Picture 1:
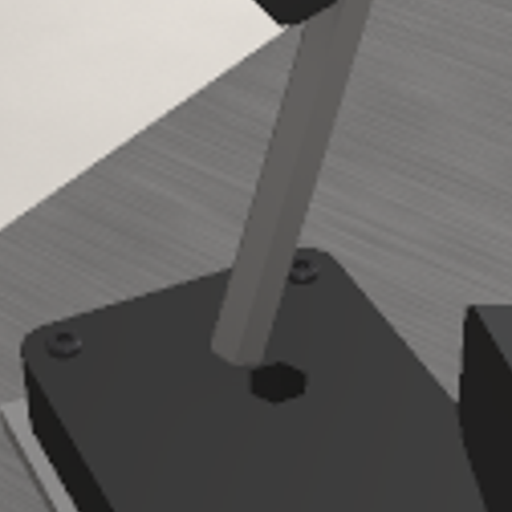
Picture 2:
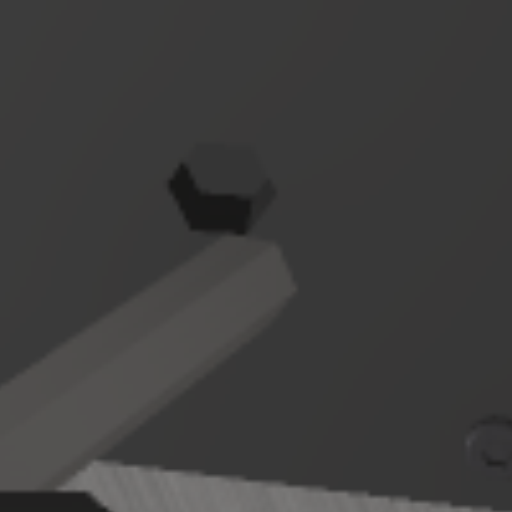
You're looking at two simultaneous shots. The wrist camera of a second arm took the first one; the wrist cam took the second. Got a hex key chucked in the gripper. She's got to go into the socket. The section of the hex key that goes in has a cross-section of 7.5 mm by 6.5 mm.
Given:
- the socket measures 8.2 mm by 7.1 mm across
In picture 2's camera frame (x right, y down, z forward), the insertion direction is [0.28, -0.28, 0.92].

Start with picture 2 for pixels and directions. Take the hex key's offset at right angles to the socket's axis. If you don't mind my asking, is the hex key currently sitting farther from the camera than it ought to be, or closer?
farther
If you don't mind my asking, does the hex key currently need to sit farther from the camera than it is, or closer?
closer
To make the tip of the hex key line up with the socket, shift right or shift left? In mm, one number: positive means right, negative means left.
-3
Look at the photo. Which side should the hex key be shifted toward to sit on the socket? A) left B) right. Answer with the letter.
A
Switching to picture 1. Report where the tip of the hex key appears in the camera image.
(235, 351)
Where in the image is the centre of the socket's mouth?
(277, 382)
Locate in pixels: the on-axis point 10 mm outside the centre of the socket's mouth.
(273, 319)
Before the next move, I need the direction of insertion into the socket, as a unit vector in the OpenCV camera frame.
[0.12, 0.88, 0.47]
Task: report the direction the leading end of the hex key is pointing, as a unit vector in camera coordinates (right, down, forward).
[-0.20, 0.89, 0.40]
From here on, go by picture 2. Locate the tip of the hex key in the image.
(251, 277)
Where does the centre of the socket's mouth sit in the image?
(221, 189)
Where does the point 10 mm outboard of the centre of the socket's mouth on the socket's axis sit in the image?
(211, 233)
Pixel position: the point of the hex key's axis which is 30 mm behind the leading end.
(78, 402)
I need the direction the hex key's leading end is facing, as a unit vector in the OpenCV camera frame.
[0.57, -0.21, 0.79]
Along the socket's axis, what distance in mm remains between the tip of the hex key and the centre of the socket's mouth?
1 mm
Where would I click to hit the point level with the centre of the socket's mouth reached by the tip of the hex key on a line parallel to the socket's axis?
(252, 271)
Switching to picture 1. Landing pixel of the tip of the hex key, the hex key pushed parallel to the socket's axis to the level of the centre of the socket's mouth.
(235, 359)
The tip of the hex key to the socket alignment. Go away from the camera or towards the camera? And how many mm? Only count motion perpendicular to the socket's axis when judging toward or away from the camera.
Towards, 5 mm
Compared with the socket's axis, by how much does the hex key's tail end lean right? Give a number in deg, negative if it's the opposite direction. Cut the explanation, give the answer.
18
